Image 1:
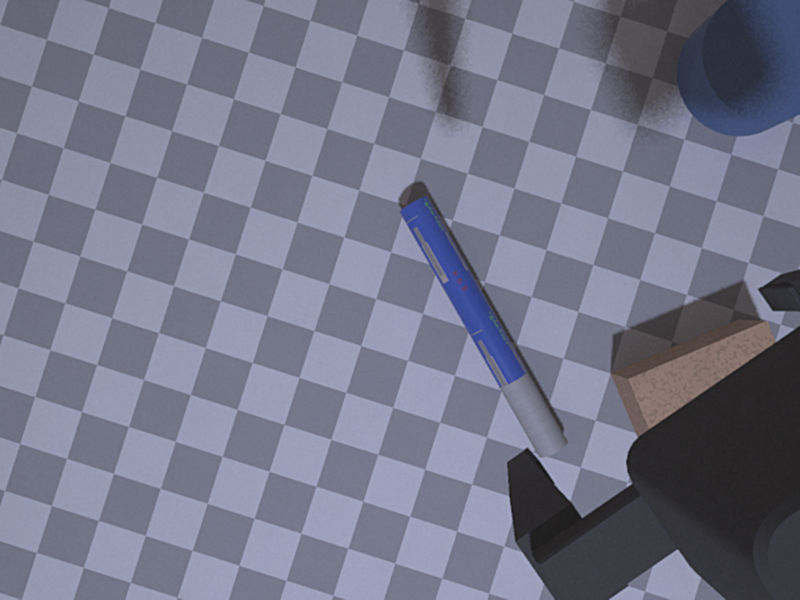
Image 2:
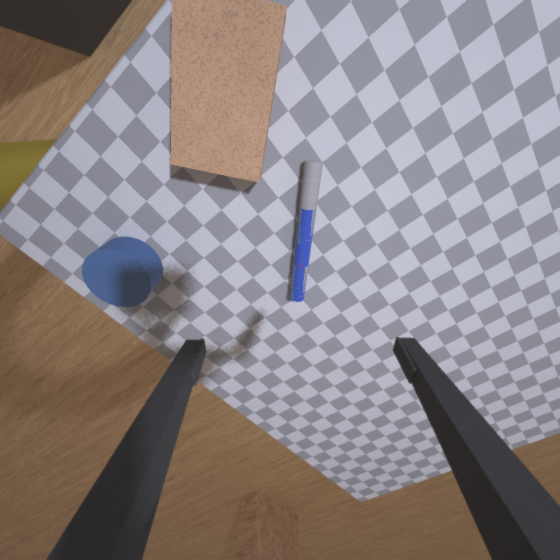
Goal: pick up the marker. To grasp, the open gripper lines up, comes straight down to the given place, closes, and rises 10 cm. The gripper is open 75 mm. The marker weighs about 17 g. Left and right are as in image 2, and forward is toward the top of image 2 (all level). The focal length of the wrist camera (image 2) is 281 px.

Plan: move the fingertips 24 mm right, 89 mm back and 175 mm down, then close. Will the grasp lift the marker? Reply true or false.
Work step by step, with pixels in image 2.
Open fingertips: (274, 295) and (342, 295)
Their height above the table: 8 mm
Way in: clear.
The fingers overlap it by 8 mm from their tips.
Width at the pads: 15 mm
Once gripped, the pads press on it head-on.
Weight: about 17 g
Center of mass: (304, 237), 68 mm horizontally from the middle of where it's gripped
The pads can hold that.
Answer: true

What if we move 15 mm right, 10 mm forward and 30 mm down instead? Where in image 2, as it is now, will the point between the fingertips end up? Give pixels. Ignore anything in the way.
(328, 284)

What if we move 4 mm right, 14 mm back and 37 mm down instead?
(301, 316)
